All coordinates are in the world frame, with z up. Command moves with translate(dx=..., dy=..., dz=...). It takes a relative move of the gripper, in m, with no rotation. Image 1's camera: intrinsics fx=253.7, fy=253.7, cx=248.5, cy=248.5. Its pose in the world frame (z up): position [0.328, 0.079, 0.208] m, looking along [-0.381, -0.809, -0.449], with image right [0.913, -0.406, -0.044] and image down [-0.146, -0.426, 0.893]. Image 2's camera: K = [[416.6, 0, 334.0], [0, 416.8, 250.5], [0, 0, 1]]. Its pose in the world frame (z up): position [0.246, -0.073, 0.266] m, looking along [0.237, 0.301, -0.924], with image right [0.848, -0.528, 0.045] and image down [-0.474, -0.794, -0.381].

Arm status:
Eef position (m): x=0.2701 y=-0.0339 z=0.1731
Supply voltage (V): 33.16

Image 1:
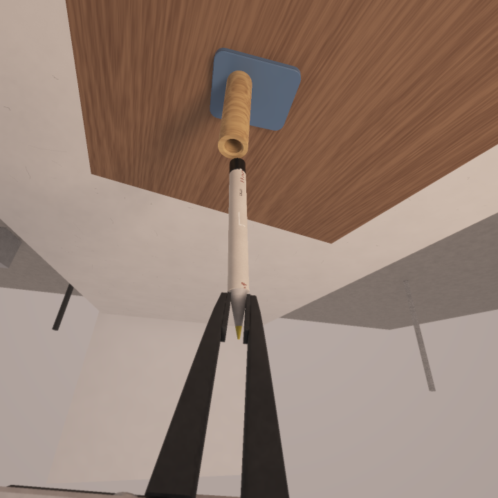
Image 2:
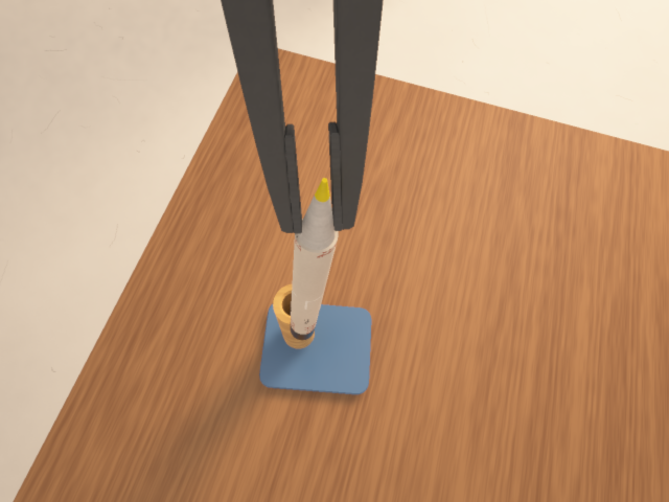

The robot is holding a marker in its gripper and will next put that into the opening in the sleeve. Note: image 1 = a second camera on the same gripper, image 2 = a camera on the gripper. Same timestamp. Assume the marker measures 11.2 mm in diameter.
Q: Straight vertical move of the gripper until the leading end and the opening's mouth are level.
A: translate(dx=0.0000, dy=0.0000, dz=-0.0012)
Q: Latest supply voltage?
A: 33.16 V
